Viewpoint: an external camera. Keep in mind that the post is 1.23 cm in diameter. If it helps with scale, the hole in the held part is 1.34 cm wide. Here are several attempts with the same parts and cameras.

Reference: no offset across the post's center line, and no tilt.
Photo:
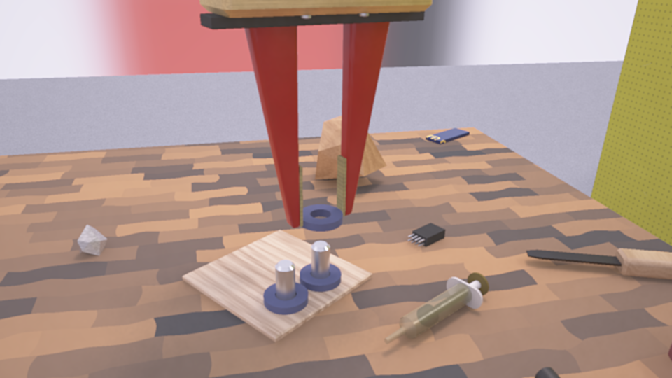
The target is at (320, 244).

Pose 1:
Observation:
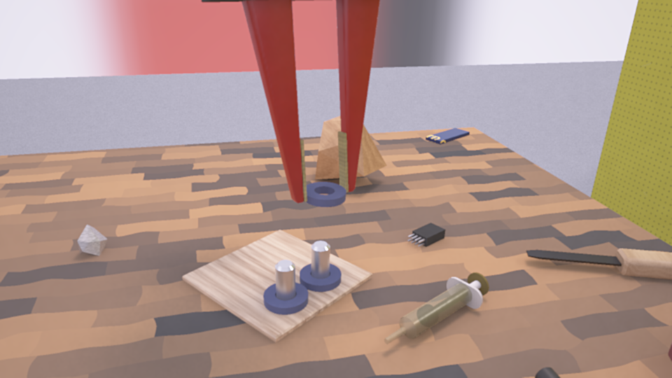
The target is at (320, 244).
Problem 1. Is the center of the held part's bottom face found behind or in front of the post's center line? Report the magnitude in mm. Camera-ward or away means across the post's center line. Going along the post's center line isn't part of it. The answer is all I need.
11.6 mm behind
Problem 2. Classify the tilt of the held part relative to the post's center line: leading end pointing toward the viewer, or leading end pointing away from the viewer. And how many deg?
0°

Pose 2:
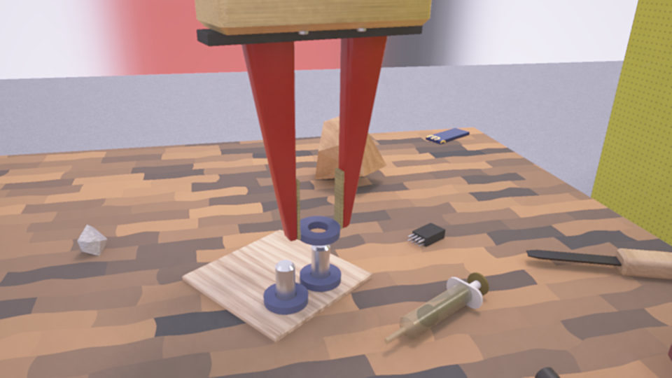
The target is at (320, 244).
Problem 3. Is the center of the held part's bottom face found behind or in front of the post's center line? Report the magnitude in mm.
3.9 mm in front
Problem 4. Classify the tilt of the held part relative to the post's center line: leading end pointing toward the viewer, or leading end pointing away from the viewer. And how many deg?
3° away

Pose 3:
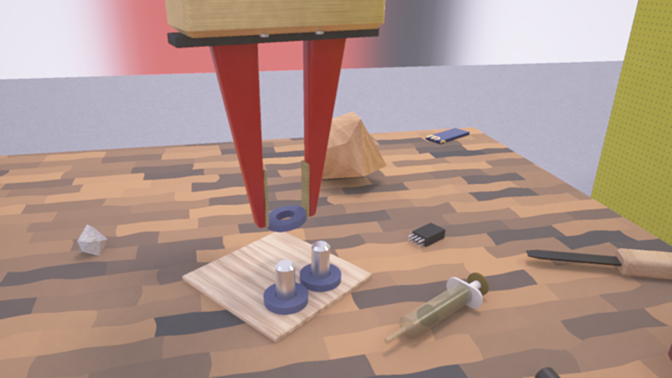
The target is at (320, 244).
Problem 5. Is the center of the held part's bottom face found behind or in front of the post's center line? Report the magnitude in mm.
22.9 mm behind
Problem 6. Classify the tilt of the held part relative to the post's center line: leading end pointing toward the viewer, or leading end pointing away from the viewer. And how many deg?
0°

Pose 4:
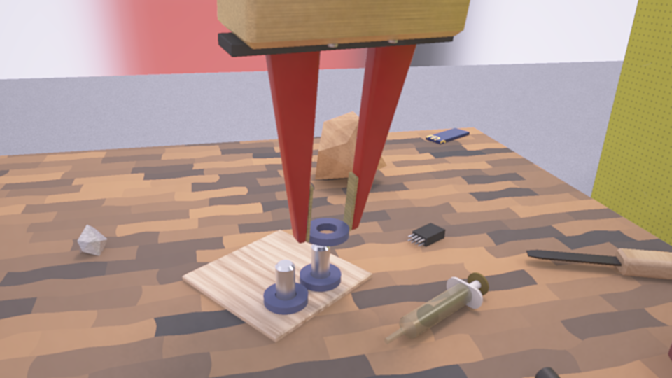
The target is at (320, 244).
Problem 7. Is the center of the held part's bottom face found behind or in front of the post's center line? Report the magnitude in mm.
7.5 mm in front
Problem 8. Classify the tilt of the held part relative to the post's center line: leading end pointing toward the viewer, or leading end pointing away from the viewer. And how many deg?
0°

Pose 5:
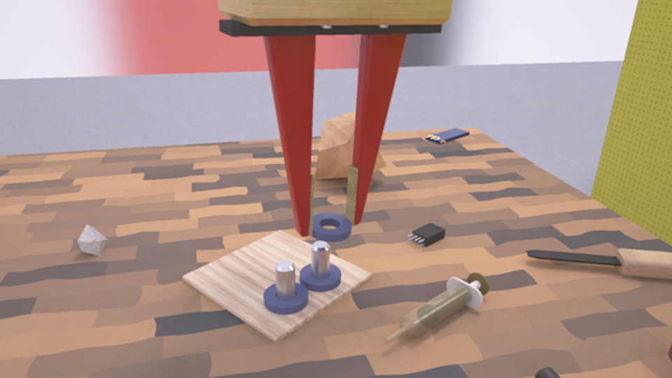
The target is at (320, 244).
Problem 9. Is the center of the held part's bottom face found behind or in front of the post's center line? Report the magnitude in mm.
4.6 mm in front
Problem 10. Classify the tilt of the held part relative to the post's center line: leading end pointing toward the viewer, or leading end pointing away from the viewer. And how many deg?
1° away

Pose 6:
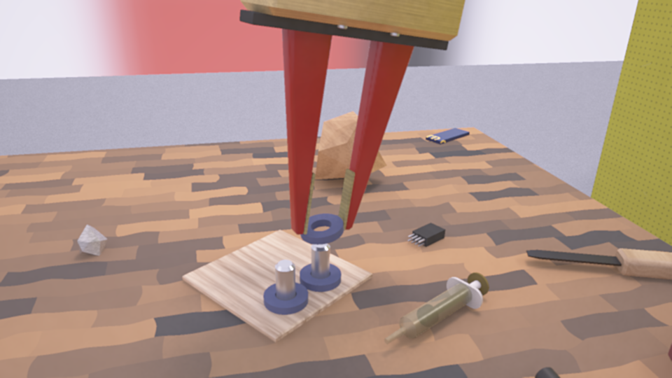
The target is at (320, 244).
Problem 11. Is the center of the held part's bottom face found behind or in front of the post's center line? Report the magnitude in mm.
2.4 mm in front
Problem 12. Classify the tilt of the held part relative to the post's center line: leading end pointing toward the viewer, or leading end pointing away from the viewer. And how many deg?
4° away
